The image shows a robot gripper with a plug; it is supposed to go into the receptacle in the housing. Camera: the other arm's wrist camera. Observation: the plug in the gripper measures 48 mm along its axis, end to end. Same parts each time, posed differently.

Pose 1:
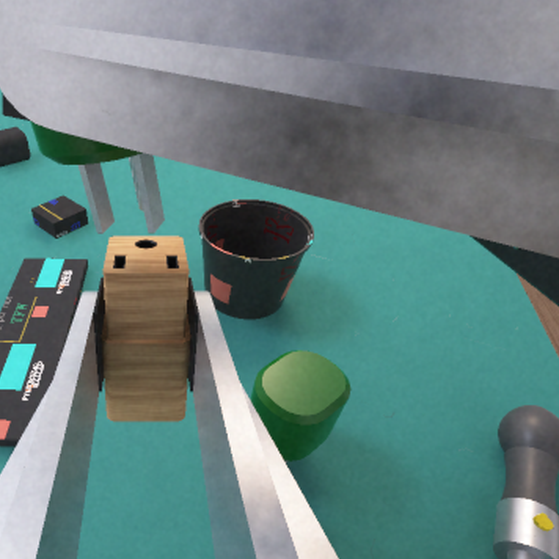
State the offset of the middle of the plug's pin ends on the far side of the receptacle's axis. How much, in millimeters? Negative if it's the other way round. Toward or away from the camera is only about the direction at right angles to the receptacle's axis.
-2.7
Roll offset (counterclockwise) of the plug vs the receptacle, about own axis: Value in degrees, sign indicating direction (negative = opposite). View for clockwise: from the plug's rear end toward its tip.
-23
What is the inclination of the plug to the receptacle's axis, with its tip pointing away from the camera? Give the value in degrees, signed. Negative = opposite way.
2
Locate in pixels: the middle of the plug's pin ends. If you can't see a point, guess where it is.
(139,218)
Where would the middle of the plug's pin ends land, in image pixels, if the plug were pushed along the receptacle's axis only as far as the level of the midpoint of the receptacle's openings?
(140,257)
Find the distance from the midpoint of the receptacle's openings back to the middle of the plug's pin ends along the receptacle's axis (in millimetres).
9.9

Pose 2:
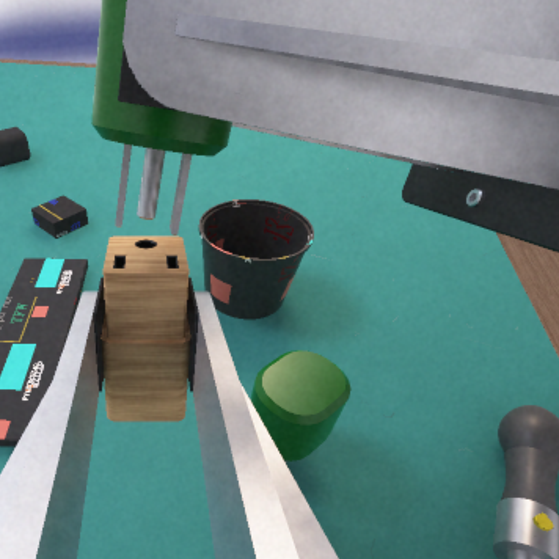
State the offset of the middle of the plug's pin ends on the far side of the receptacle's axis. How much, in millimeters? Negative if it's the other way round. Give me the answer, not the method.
0.0
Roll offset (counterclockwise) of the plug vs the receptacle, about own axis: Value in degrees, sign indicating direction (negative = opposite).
0
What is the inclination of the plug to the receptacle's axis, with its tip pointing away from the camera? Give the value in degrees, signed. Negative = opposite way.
-7
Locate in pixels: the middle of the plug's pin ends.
(145,223)
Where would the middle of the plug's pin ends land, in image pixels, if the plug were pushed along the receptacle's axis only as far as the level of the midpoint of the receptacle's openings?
(145,253)
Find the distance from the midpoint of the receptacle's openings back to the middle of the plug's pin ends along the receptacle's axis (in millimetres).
7.8

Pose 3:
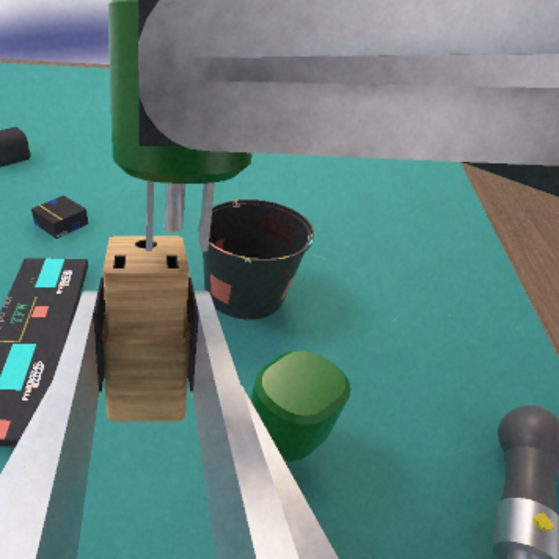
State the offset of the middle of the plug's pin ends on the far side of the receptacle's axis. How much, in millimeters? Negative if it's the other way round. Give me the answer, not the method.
0.0
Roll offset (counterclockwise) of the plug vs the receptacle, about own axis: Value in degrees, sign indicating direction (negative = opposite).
0
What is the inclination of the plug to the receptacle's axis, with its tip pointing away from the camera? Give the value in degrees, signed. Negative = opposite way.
1
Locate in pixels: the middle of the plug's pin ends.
(174,238)
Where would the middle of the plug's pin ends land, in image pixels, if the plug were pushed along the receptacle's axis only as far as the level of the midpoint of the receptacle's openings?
(174,253)
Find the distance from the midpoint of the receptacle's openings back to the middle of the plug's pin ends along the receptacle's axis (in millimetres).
4.0

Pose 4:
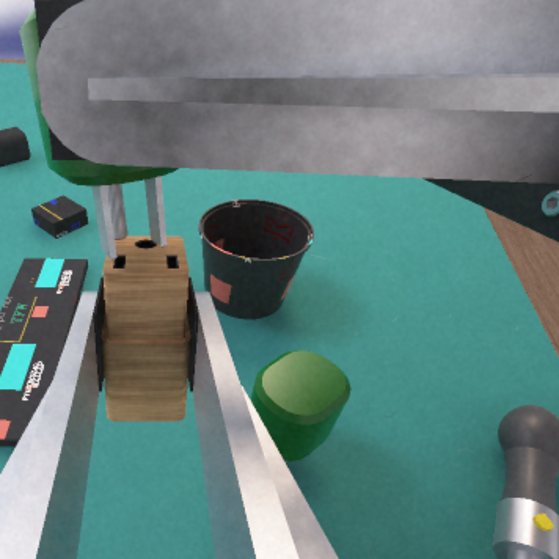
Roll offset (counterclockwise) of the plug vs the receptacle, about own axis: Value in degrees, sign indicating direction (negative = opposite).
23
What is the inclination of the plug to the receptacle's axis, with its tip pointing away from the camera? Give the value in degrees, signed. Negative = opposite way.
-3
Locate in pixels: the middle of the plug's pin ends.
(127,243)
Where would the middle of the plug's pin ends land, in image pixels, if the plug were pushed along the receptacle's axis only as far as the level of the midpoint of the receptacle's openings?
(127,253)
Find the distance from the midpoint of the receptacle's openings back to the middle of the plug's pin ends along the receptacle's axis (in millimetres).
2.5

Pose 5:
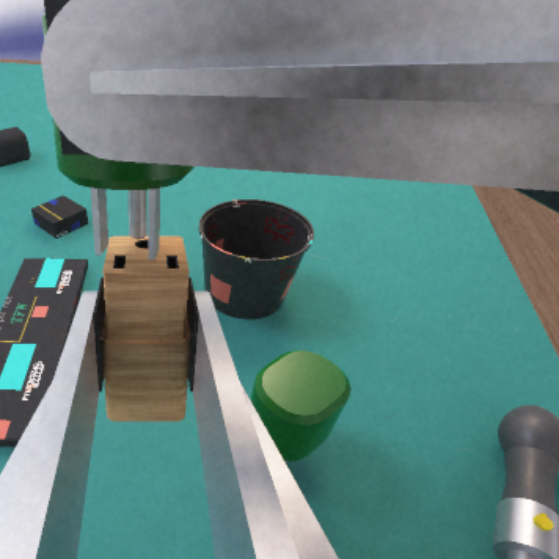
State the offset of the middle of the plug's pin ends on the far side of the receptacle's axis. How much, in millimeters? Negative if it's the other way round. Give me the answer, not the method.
-0.1
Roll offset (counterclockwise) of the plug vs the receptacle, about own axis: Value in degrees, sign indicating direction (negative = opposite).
-12
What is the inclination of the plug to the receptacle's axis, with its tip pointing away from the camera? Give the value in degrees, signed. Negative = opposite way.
-1
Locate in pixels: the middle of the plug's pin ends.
(132,245)
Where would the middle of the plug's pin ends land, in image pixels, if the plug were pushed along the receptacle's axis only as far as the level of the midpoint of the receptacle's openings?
(132,253)
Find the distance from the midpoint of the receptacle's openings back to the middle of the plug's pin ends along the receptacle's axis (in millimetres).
2.3

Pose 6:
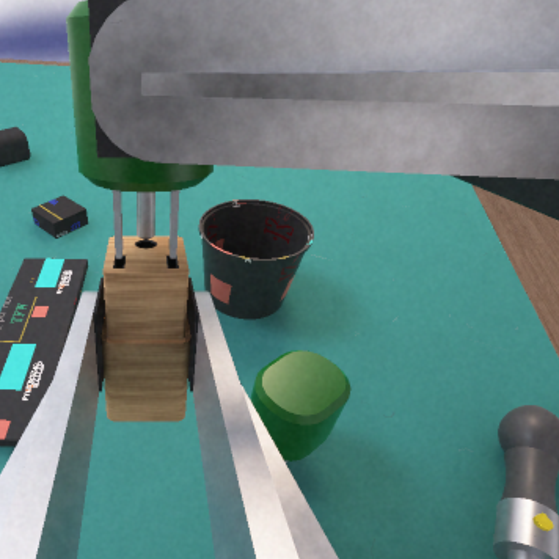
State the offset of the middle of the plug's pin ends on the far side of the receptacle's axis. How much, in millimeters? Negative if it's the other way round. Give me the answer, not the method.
0.0
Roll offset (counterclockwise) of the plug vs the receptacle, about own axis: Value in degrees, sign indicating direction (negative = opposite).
0
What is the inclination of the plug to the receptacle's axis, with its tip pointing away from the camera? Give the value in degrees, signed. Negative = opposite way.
0
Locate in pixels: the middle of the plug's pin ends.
(146,245)
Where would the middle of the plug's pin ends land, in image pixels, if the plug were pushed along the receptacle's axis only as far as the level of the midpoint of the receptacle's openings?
(146,253)
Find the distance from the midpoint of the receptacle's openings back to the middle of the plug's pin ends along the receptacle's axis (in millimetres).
2.1

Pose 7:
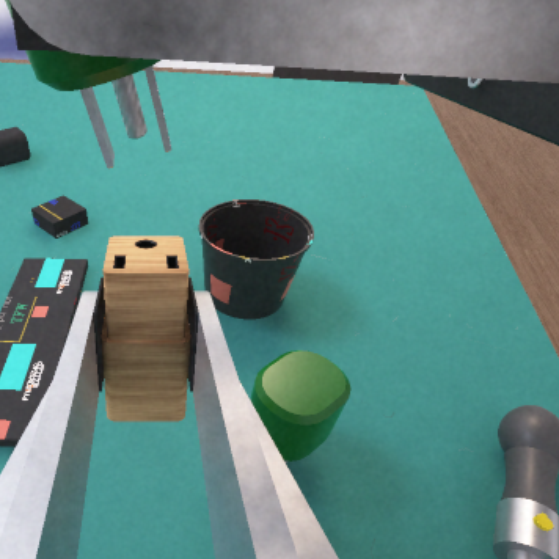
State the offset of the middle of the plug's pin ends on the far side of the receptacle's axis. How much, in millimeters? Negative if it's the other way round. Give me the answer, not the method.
3.1
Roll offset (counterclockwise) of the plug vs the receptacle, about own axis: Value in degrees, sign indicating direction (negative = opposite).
0
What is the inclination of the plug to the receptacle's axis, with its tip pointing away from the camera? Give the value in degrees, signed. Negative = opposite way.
12
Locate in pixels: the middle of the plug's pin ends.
(138,145)
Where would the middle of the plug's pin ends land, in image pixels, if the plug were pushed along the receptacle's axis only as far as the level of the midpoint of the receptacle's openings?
(139,248)
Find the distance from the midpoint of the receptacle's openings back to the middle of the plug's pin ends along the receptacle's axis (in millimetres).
25.0
